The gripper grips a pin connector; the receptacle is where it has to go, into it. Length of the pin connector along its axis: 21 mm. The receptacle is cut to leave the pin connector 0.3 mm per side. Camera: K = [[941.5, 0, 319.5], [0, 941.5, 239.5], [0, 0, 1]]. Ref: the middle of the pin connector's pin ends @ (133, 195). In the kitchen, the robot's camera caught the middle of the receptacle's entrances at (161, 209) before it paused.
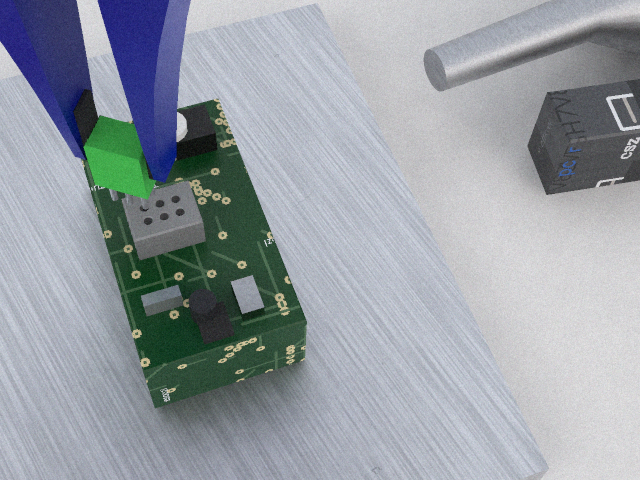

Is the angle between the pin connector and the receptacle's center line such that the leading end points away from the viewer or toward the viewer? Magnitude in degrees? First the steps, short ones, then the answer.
If it were straight, the pin connector would be seen about 35° from end-on
It's seen about 33° from end-on
Its upper end leans 35 - 33 = 2° toward the viewer, so its leading end points away from the viewer
Answer: 2° away
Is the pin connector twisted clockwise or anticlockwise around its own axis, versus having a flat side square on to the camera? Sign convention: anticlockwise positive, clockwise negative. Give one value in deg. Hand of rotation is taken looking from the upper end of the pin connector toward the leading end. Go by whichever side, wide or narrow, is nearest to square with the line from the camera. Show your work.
Across its leading end, its midline runs from (116, 190) to (151, 200)
Square to the camera, that would run from (115, 200) to (151, 191)
So it's rolled about 33° clockwise
Answer: -33
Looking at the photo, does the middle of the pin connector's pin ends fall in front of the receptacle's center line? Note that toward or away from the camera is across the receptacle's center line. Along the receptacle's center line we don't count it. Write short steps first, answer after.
Leading end at (133, 195), receptacle at (161, 209)
Gap along the axis ≈ 2.5 mm
Pushed straight in, it lands at (135, 202)
Its miss has a component of 12.6 px away from the viewer
Scale that way ≈ 3.85 px/mm
Offset = 12.6 / 3.85 = 3.3 mm
Answer: no
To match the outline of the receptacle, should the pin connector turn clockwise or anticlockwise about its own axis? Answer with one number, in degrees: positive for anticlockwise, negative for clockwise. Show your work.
Across its leading end, its midline runs from (116, 190) to (151, 200)
Matched to the receptacle, that would run from (115, 200) to (151, 190)
So it's rolled about 36° clockwise
Answer: 36
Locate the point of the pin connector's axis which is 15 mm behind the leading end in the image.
(123, 156)
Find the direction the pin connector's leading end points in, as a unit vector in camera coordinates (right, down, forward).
[-0.04, 0.49, 0.87]
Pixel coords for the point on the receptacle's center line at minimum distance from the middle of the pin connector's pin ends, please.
(160, 203)
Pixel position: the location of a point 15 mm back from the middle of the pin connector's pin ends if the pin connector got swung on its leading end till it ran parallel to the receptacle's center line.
(123, 154)
